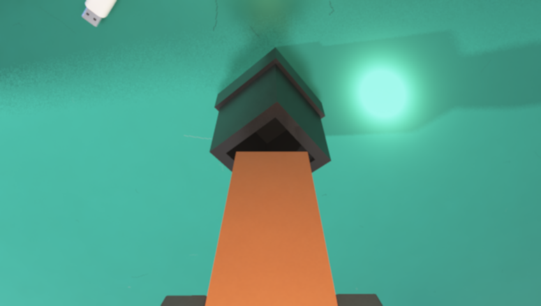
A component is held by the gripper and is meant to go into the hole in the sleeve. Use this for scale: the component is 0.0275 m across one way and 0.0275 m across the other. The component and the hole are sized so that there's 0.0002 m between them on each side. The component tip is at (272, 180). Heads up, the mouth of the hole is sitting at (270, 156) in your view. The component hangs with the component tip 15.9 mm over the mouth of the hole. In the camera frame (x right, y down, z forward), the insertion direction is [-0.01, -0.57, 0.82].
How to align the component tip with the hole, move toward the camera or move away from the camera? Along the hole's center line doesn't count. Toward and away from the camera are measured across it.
Toward

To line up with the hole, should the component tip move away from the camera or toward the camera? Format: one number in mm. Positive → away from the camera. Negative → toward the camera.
-0.9

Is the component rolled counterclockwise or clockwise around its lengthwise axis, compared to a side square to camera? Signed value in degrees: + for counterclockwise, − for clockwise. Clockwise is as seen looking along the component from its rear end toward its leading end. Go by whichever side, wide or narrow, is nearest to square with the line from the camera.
0
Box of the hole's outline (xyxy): [225, 117, 315, 190]

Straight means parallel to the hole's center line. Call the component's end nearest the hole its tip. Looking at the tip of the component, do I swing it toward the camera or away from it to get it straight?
Toward
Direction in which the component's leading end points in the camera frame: [0.00, -0.44, 0.90]
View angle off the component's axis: 31°
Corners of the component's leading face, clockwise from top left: (239, 153), (304, 153), (301, 206), (242, 206)
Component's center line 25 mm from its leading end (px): (271, 218)
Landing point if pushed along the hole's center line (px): (271, 158)

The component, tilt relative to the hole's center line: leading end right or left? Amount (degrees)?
1° right
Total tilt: 8°
